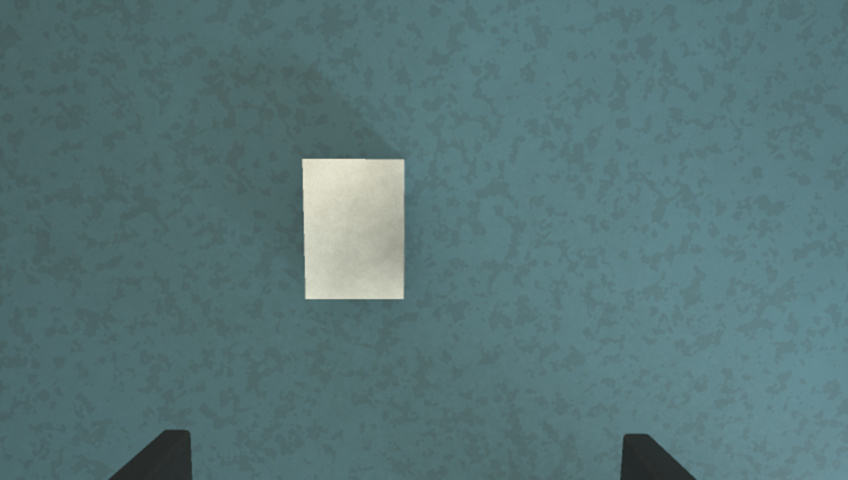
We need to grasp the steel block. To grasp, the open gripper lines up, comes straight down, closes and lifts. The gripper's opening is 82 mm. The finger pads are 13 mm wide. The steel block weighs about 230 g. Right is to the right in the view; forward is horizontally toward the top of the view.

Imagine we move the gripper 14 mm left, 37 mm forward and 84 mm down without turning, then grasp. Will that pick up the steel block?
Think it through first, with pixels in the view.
Open fingertips: [243, 221] and [490, 225]
Their height above the table: 10 mm
Way in: clear.
The fingers overlap it by 12 mm from their tips.
Width at the pads: 30 mm
Once gripped, the pads press on it head-on.
Weight: about 230 g
Center of mass: [357, 226], 1 mm horizontally from the middle of where it's gripped
The pads can hold that.
Answer: Yes.

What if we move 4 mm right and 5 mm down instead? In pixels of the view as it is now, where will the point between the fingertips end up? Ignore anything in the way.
[427, 451]

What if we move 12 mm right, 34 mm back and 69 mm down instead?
[446, 446]

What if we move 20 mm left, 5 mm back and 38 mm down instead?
[334, 404]

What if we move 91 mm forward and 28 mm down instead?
[407, 5]

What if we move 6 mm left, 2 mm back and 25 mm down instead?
[382, 417]

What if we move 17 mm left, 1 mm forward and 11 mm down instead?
[328, 436]
